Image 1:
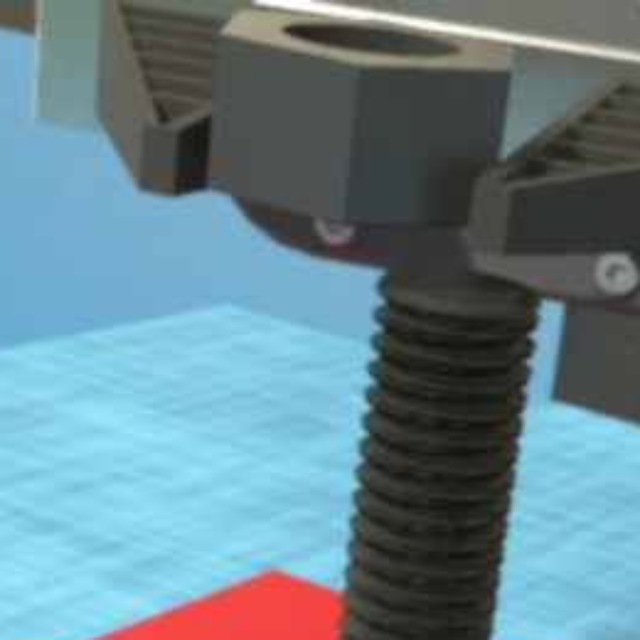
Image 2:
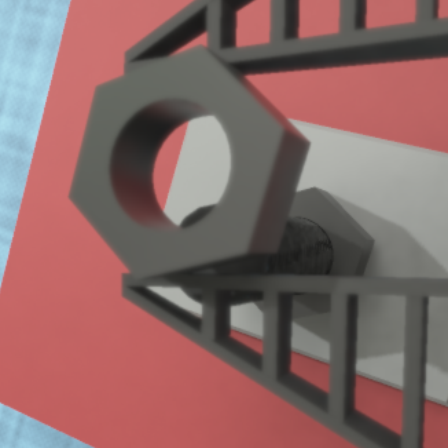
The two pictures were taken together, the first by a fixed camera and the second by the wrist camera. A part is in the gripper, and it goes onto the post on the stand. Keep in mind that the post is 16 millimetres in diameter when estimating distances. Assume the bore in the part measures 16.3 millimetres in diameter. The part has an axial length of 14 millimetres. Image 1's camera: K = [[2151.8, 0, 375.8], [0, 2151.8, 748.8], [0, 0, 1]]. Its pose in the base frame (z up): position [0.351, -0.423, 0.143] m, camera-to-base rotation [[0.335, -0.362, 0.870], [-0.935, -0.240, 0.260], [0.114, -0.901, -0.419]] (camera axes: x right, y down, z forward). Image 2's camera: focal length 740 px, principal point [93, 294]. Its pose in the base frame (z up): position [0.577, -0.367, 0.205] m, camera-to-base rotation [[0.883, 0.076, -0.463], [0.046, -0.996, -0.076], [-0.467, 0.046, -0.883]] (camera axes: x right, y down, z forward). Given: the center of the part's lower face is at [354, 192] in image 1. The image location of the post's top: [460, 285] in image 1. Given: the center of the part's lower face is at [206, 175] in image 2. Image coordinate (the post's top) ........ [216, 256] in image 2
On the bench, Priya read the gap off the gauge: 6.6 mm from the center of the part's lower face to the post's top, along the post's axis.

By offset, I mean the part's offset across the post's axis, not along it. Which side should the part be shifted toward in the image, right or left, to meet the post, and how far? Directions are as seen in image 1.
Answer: Right, 10.7 mm
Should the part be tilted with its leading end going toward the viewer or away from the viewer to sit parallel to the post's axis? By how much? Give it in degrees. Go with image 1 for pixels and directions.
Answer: toward, 1°
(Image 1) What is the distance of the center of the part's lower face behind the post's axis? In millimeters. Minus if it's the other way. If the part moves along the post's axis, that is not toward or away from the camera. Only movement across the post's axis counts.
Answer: 3.5
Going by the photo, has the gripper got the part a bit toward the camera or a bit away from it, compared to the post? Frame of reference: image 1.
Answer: A bit away from the camera, 3.5 mm.
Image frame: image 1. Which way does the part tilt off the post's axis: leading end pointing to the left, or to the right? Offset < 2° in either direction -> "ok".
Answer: ok
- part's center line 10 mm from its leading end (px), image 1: [366, 80]
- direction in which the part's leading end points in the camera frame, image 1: [-0.11, 0.89, 0.44]
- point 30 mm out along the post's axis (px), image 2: [131, 255]
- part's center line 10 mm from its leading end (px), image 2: [178, 168]
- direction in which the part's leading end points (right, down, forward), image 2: [0.49, -0.05, 0.87]
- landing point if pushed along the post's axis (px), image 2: [221, 179]
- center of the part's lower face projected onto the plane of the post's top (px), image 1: [347, 263]
